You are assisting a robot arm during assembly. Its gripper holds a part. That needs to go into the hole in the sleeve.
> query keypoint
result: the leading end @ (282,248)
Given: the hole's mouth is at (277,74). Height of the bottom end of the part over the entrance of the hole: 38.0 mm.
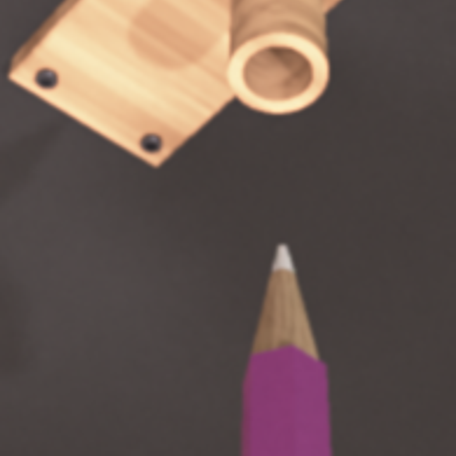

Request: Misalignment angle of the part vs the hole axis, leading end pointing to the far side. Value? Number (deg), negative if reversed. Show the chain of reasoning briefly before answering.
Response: Leading end at (282,248)
30 mm back along its center line: (285,417)
If it were straight, that would be at (284,434)
The difference has a component of 15.4 px to the near side
At about 5.06 px/mm, that's 15.4 / 5.06 = 3.0 mm
Its tail end leans asin(3.0 / 30) = 6° that way, so its leading end points to the far side
=> 6
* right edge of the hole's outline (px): (313,73)
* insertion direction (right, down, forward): [0.02, -0.70, 0.71]
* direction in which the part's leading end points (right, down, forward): [0.02, -0.63, 0.78]
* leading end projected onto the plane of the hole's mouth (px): (280,70)
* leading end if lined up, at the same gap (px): (279,251)
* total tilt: 6°
